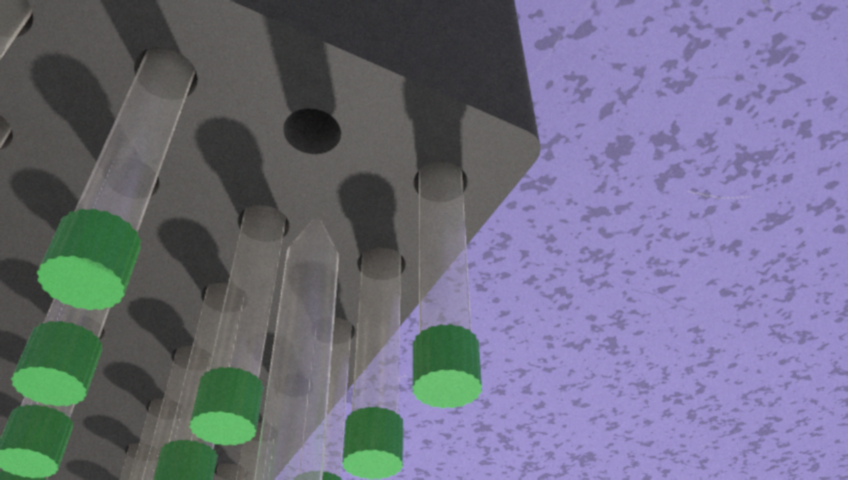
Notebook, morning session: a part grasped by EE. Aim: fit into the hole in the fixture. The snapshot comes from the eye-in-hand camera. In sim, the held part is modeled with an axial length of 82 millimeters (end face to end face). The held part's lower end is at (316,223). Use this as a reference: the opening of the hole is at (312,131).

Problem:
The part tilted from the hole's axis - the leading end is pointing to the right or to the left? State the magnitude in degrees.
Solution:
1° left
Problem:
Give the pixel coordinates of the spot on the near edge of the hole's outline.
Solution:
(315,108)
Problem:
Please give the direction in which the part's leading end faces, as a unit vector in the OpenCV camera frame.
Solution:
[-0.03, -0.70, 0.71]
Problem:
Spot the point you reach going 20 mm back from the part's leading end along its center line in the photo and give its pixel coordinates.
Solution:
(306,316)
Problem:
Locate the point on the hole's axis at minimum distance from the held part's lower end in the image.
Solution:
(301,199)
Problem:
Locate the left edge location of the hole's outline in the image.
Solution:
(283,127)
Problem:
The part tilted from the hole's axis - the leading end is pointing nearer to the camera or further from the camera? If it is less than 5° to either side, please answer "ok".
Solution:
ok
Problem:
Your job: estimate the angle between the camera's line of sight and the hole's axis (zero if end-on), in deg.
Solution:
39
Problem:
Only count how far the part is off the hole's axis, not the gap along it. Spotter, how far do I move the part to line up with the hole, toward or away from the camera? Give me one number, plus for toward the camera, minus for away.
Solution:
+5.1 mm
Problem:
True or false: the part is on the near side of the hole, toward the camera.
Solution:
False
